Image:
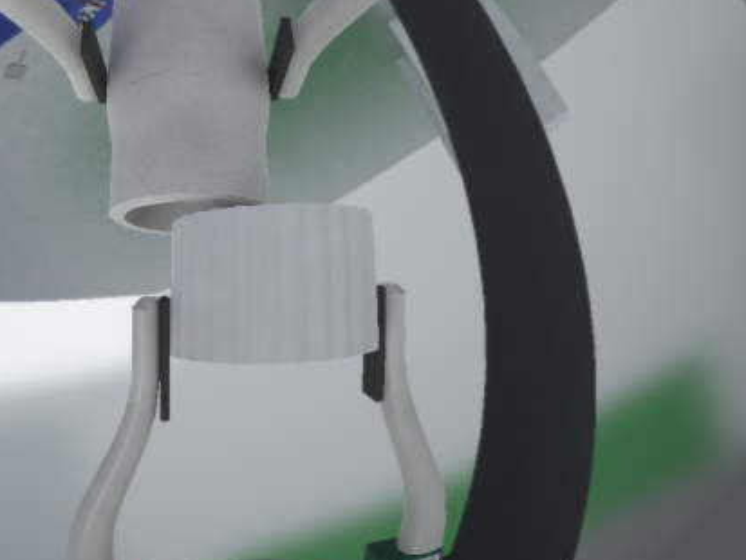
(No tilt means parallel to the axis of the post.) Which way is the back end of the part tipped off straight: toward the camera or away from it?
The back end is tipped away from the camera.
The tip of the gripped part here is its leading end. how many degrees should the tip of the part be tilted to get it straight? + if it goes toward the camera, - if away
-3°
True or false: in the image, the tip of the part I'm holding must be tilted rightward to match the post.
False
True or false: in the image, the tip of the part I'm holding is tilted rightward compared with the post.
True
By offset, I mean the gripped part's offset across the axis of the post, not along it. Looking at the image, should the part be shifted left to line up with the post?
Yes
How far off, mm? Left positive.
-19.3 mm
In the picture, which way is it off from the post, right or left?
right
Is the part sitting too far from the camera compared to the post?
No
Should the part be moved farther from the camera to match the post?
Yes
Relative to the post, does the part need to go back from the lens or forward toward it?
Back from the lens, 5.1 mm.
